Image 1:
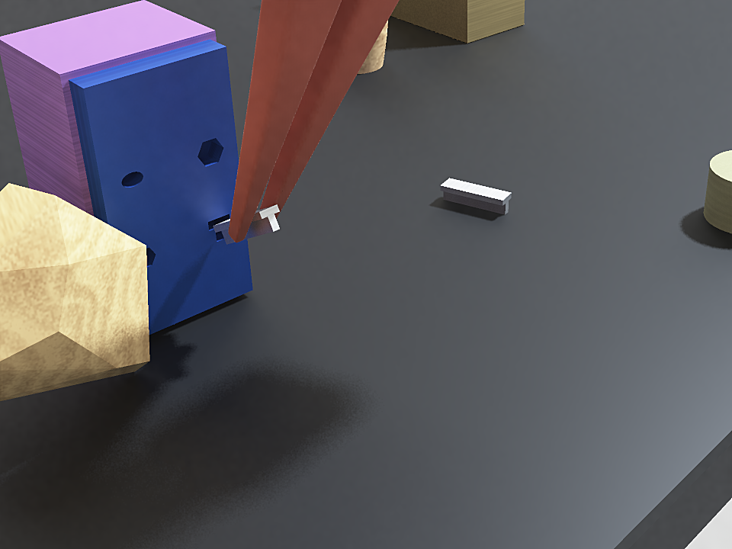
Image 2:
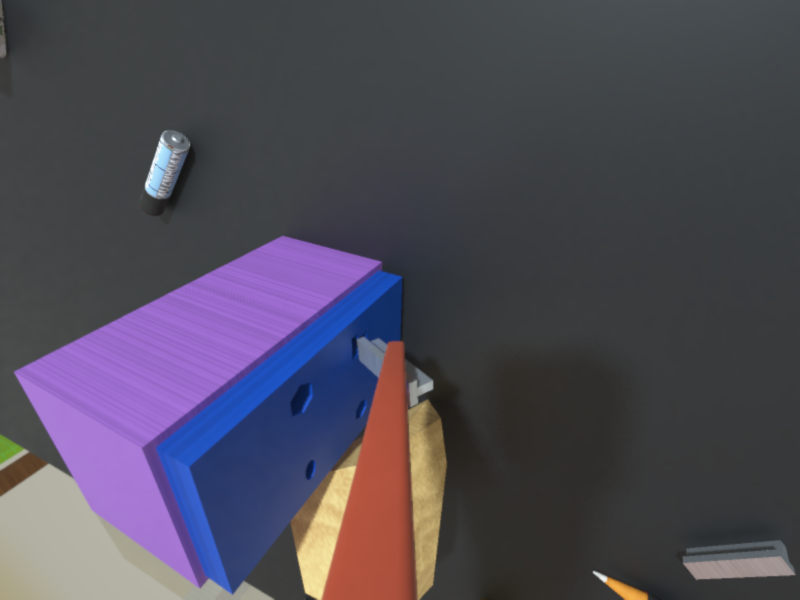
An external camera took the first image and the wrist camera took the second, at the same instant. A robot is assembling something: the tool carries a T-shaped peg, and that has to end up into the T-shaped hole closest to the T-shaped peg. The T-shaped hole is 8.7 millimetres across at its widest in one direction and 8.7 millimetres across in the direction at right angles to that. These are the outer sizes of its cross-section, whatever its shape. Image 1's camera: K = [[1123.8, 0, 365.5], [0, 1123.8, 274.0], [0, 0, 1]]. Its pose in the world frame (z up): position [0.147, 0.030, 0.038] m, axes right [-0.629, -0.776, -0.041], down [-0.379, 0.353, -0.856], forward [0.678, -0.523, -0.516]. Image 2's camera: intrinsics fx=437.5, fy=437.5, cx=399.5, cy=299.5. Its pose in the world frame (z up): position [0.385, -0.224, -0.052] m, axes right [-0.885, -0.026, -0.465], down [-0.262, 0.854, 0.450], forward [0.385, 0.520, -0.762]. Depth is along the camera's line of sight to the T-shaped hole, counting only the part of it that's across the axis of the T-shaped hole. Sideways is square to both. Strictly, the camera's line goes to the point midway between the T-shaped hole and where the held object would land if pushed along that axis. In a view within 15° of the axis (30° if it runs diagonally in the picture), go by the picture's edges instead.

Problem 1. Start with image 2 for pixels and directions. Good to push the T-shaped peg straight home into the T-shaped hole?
No. Swing the T-shaped peg's tail end 13° toward the top of the picture and 27° to the far side, pivoting on its tip. Then slide it straight in.
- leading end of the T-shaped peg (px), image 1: (225, 232)
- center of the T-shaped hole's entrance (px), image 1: (220, 229)
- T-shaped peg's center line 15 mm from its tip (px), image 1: (249, 225)
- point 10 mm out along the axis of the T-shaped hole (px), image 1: (236, 239)
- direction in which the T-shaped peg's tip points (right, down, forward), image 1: [-0.63, 0.13, 0.77]
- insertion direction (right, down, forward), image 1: [-0.63, -0.38, 0.68]
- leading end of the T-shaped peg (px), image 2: (368, 345)
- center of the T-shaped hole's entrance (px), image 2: (359, 342)
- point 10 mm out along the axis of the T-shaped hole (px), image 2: (386, 352)
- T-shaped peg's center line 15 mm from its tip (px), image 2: (394, 367)
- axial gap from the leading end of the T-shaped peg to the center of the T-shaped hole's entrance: 3.5 mm
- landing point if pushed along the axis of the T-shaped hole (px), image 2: (359, 342)
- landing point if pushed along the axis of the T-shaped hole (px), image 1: (220, 229)
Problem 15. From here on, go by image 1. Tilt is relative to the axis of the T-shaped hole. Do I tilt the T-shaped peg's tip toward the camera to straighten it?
Yes.
